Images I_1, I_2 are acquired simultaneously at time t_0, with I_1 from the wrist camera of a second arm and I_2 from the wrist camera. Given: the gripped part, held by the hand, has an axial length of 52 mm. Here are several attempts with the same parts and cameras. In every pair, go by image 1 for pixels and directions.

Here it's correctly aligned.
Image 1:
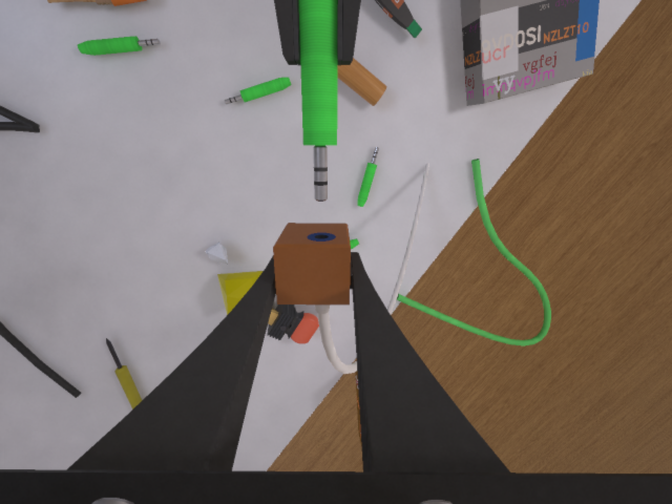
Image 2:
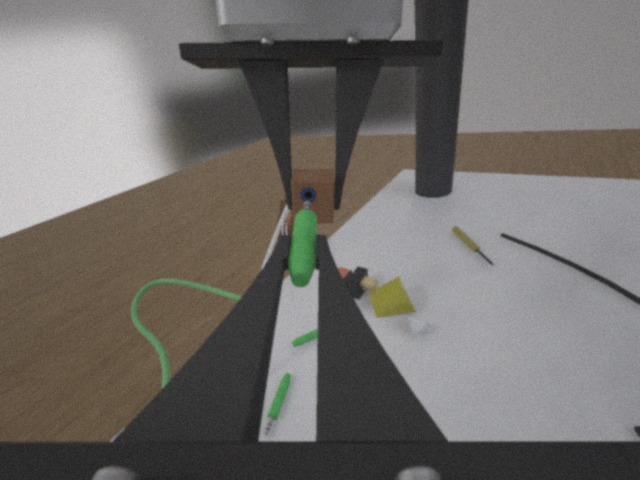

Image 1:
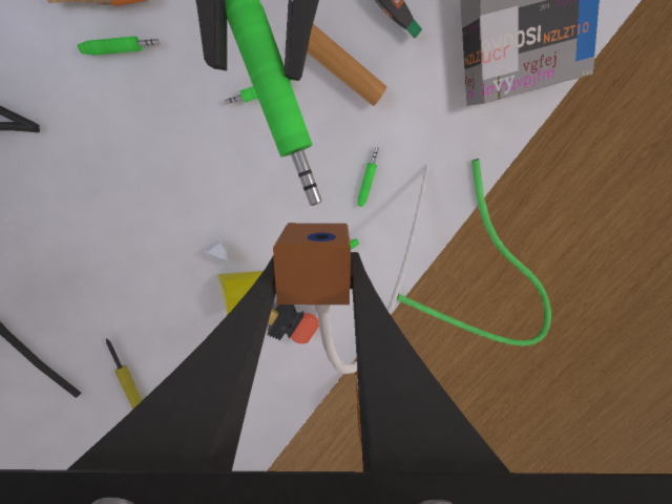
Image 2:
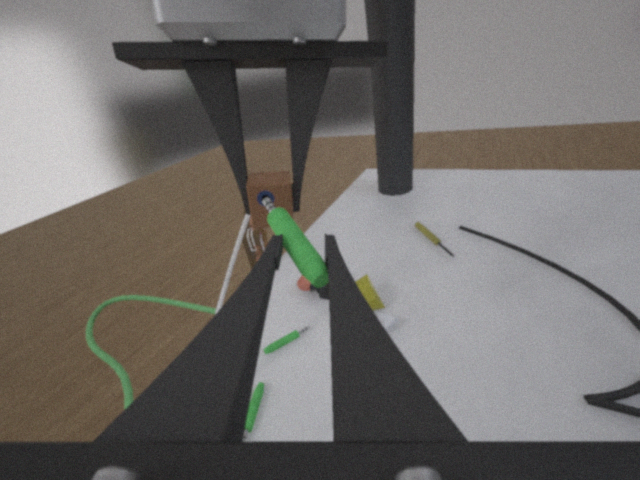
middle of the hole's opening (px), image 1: (321, 236)
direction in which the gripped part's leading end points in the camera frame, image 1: [0.34, 0.91, 0.22]
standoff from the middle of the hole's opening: 10 mm

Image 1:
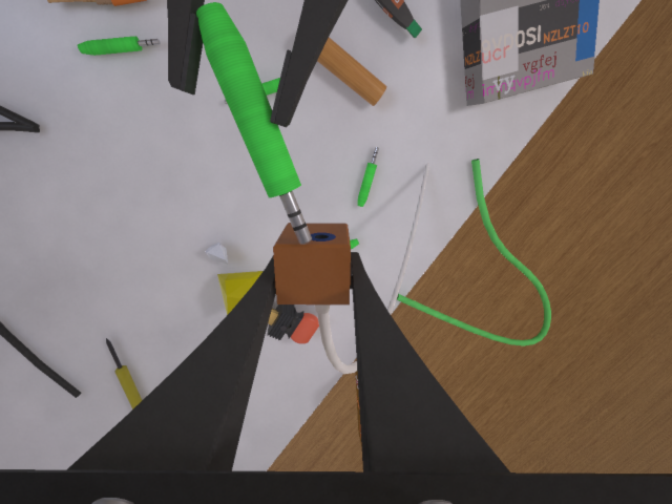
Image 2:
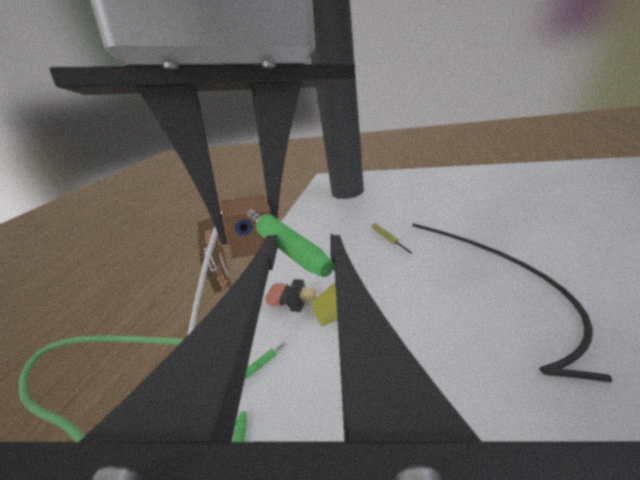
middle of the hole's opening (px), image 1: (321, 236)
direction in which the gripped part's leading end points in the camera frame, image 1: [0.33, 0.88, 0.34]
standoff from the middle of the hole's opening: 1 mm
